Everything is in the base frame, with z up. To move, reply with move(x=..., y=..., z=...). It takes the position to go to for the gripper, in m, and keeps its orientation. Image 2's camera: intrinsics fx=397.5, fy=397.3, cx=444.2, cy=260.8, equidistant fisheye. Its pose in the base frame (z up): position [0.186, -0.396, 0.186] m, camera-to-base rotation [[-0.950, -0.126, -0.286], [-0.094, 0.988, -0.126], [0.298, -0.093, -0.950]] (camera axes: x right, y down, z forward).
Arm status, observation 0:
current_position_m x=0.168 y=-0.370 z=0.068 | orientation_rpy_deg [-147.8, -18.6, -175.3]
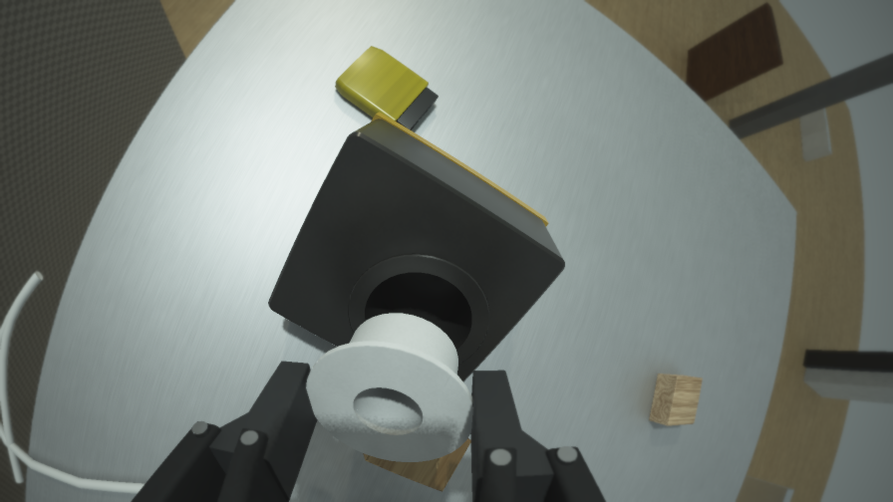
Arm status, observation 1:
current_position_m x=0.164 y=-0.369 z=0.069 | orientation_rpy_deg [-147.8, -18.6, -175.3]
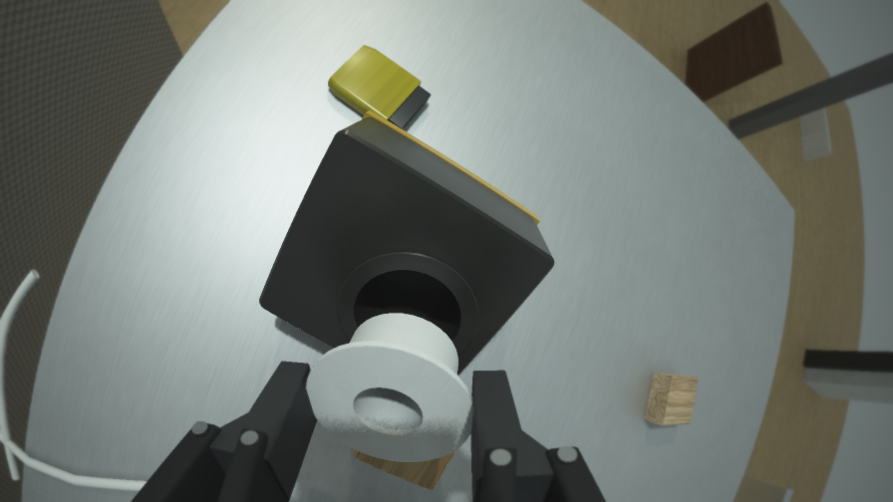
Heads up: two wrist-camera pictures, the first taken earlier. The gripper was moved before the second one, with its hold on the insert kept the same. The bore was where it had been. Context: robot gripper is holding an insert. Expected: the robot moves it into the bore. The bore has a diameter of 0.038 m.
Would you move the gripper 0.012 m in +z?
move(x=0.164, y=-0.369, z=0.081)
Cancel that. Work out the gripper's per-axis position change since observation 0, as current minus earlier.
x=-0.004 y=0.001 z=0.001
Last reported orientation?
[-147.8, -18.6, -175.3]
